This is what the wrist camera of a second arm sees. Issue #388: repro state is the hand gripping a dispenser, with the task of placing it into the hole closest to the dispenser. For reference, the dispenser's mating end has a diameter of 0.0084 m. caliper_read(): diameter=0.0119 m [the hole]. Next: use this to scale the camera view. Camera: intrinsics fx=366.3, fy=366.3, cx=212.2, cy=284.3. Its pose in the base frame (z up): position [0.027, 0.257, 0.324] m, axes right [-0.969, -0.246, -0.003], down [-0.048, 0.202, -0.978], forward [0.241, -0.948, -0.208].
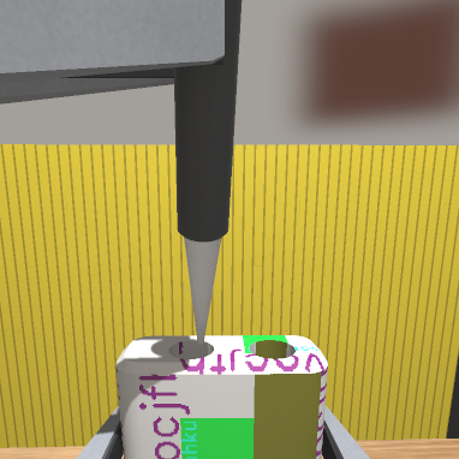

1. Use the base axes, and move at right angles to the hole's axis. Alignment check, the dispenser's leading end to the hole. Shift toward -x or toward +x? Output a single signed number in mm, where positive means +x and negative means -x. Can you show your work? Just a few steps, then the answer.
Move to the right ≈ -2.5 mm, along [-0.95, -0.30, 0.01]
Move further from the camera ≈ 0.1 mm, along [0.30, -0.95, 0.04]
x: -2.5 × -0.95 + 0.1 × 0.3 = 2.4 mm
Answer: 2.4
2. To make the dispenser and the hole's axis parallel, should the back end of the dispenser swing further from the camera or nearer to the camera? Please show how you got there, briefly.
If it were straight, the dispenser would be seen about 67° from end-on
It's seen about 49° from end-on
Its back end leans 67 - 49 = 18° nearer to the camera, so its tip points further from the camera
Answer: Further
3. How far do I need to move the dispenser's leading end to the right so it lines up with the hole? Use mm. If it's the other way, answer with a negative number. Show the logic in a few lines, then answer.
Tip at (200, 342), hole at (191, 349)
Gap along the axis ≈ 2.0 mm
Pushed straight in, it lands at (200, 349)
Its miss has a component of 9.6 px to the right
Scale that way ≈ 3.81 px/mm
Offset = 9.6 / 3.81 = 2.5 mm
Answer: -2.5
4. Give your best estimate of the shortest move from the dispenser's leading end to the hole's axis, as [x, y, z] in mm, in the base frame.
[2.4, 0.7, 0.0]
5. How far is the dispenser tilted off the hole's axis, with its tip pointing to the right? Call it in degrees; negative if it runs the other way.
-2
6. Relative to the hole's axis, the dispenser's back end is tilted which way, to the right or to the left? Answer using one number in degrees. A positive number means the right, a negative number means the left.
2
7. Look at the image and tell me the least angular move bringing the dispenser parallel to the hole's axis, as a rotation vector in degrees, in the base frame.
[17, 7, 0]
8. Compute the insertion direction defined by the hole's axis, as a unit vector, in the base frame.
[0.00, -0.04, -1.00]
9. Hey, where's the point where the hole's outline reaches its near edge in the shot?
(191, 359)
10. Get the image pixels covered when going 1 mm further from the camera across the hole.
1.6
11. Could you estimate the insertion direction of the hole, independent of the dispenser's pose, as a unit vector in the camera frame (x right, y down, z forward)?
[0.01, 0.97, 0.25]
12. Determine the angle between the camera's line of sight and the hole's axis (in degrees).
66°
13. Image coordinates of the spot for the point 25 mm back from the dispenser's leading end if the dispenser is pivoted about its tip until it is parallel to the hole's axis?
(198, 247)
